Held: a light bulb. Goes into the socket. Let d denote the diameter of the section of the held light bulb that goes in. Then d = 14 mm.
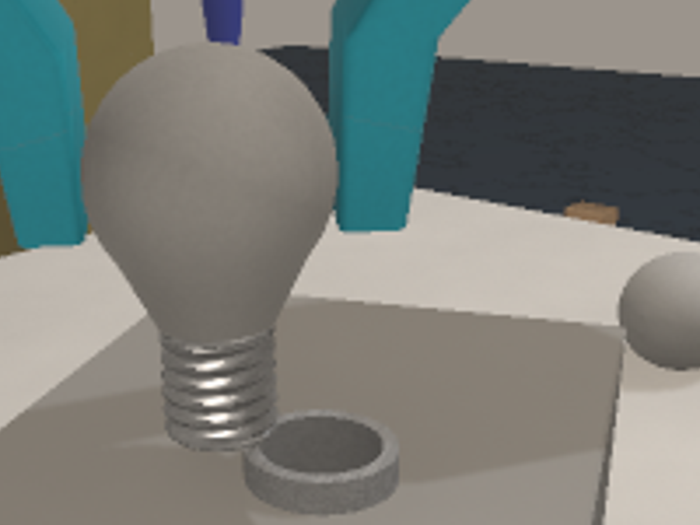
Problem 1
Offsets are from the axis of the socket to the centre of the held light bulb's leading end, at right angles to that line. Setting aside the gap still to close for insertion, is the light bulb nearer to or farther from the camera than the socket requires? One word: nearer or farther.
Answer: farther

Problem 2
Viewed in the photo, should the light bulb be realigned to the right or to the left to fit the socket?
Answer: Right

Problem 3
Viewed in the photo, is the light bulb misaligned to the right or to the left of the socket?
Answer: Left
